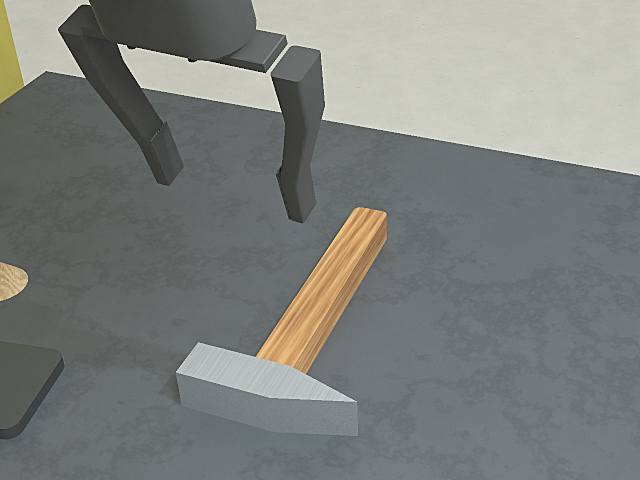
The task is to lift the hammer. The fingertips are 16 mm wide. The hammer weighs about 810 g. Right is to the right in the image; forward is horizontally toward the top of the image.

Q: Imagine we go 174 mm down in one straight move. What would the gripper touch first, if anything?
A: The hammer
